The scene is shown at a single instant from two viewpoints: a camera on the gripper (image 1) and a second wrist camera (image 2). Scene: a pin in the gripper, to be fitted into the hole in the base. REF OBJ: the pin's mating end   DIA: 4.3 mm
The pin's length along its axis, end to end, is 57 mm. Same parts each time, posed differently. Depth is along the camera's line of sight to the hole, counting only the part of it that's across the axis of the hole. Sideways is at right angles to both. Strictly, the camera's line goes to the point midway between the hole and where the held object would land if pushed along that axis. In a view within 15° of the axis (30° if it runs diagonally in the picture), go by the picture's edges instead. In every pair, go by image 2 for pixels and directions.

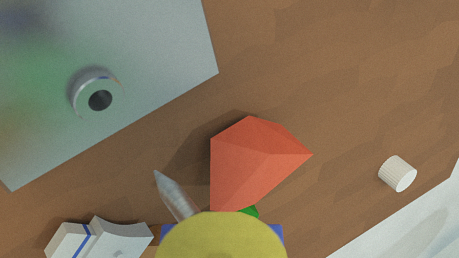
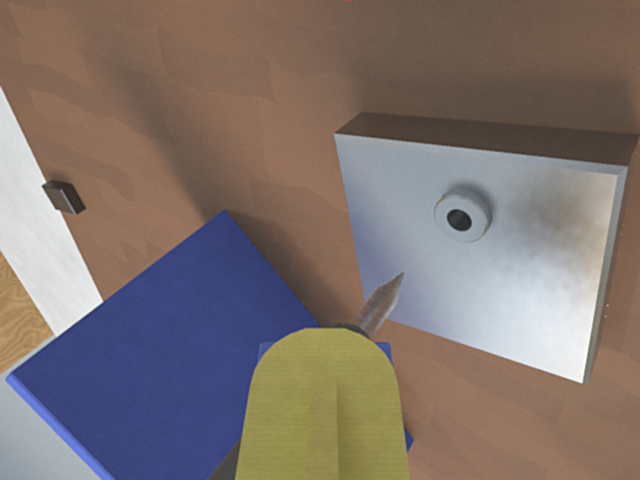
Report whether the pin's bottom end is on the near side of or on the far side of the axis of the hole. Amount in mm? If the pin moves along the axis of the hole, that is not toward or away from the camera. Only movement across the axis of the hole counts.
2 mm to the near side

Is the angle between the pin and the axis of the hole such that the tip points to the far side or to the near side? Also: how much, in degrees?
2 degrees to the near side

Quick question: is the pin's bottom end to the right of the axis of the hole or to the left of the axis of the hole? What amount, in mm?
3 mm left
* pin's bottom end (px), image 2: (402,273)
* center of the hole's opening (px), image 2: (459,220)
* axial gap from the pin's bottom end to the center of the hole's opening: 23 mm

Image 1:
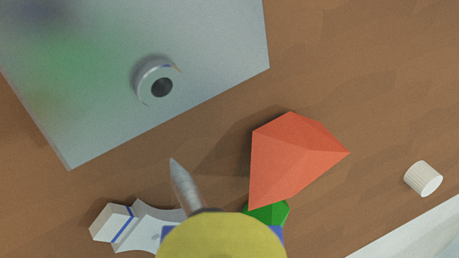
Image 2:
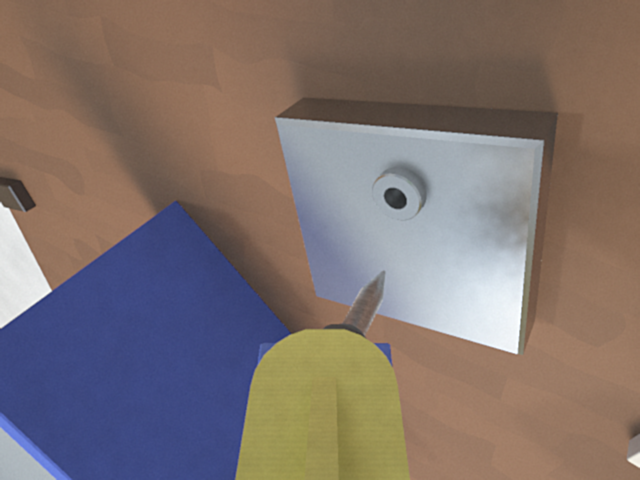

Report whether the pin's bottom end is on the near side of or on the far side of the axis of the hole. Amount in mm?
3 mm to the near side

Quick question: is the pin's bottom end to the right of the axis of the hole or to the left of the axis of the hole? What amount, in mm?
7 mm right
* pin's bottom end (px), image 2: (384,271)
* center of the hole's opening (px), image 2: (395,198)
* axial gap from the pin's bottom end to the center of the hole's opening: 22 mm

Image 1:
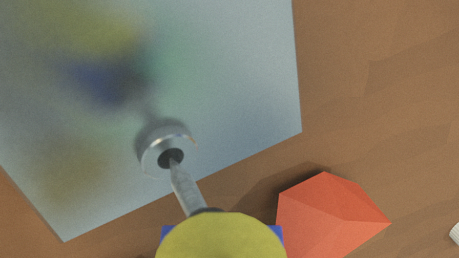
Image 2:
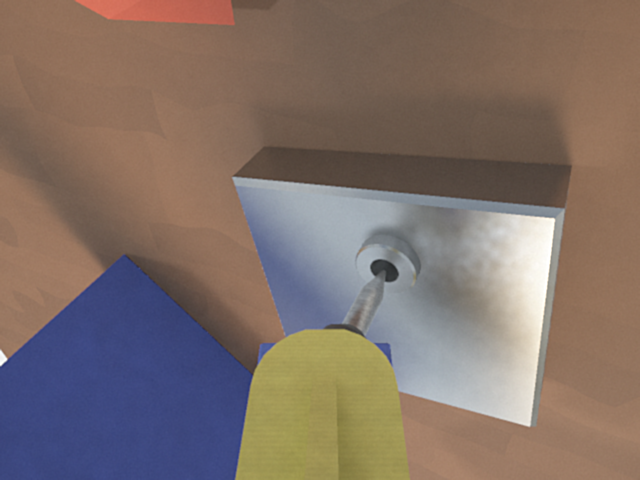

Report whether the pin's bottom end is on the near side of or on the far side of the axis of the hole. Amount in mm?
0 mm

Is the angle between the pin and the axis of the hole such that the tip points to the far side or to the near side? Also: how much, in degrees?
0 degrees

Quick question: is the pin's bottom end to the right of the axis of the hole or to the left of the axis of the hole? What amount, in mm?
0 mm
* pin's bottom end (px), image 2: (384,271)
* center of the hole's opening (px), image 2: (384,270)
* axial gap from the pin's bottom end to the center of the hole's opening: 0 mm
